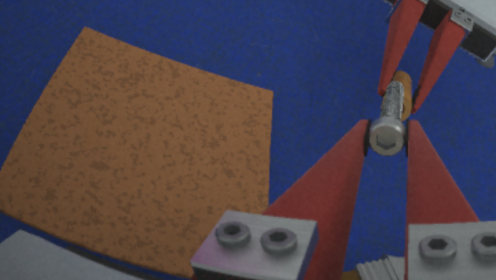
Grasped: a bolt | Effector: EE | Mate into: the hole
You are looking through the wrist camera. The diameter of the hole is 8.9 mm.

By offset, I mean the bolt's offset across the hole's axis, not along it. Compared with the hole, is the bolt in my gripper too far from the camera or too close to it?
It's too close to the camera.
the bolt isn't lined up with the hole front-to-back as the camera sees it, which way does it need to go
back, away from the camera
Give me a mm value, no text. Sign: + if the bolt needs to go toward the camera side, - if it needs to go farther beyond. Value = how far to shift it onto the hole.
-18.5
